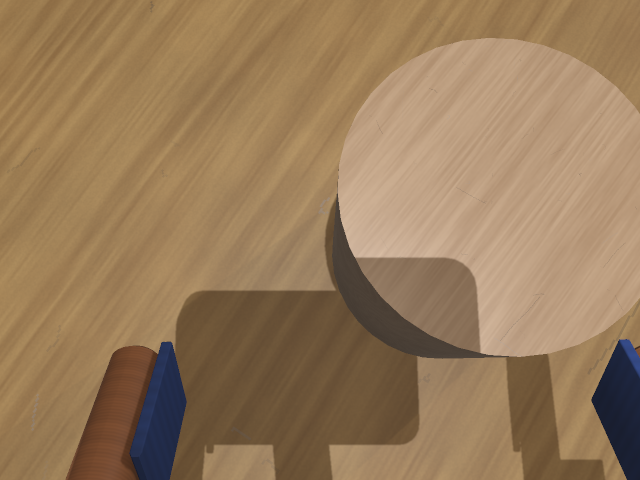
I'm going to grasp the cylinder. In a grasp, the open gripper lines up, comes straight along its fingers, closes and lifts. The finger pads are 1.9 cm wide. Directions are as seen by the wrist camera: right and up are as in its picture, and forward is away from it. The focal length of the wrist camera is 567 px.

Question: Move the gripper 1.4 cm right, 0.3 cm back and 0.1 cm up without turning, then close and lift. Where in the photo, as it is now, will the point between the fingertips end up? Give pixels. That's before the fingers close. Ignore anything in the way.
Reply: (467, 370)

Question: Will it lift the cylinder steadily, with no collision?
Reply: No.

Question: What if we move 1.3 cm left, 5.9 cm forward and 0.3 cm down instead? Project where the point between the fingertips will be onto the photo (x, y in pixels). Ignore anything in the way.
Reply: (324, 335)

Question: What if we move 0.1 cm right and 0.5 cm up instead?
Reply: (396, 346)
